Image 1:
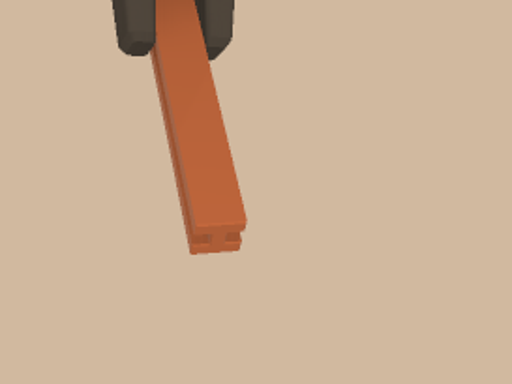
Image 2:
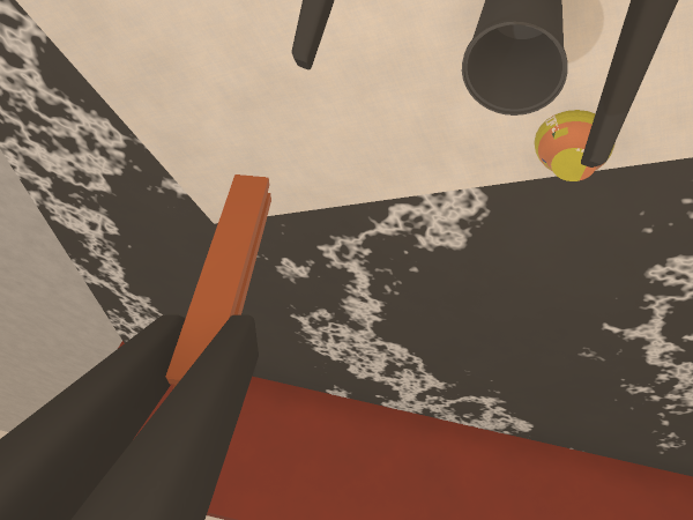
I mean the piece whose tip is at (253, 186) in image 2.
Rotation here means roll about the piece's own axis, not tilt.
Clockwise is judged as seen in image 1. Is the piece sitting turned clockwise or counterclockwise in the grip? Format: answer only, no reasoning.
counterclockwise
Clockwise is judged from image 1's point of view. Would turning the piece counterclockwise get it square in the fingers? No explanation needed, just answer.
no
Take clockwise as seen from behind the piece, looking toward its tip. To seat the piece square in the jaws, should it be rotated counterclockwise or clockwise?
counterclockwise
